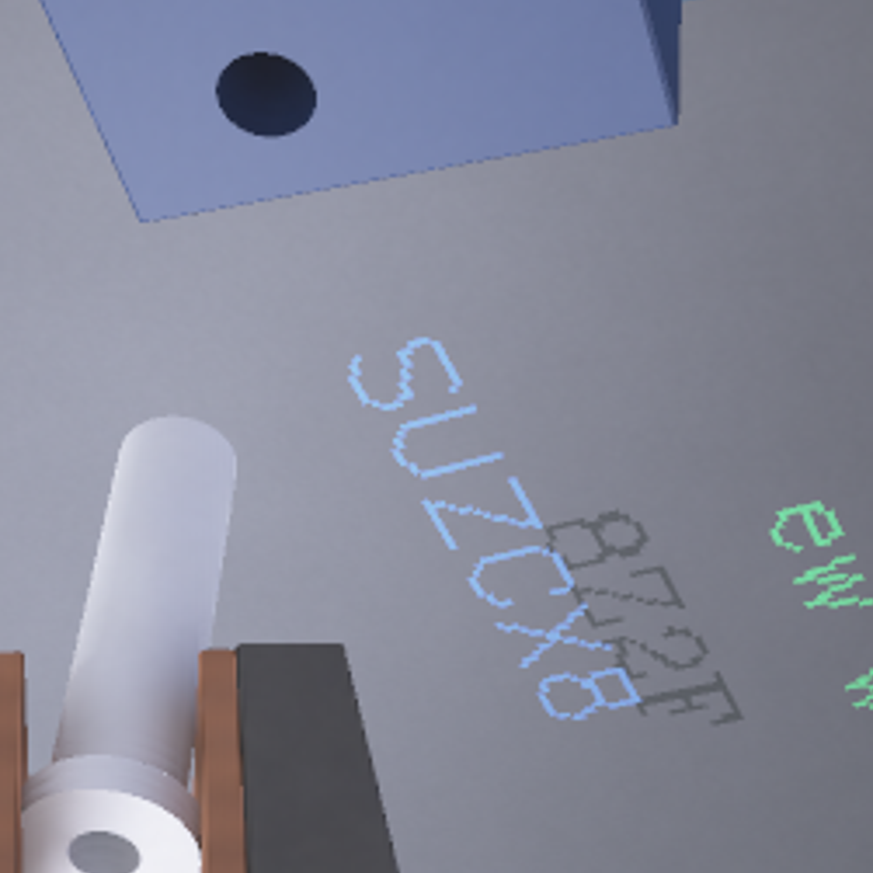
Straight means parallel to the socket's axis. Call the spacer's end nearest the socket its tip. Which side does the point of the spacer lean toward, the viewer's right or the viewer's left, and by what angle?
The viewer's left, 3°
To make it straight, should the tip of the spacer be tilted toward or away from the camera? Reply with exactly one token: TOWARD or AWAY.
TOWARD
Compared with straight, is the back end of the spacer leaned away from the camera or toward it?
Toward the camera
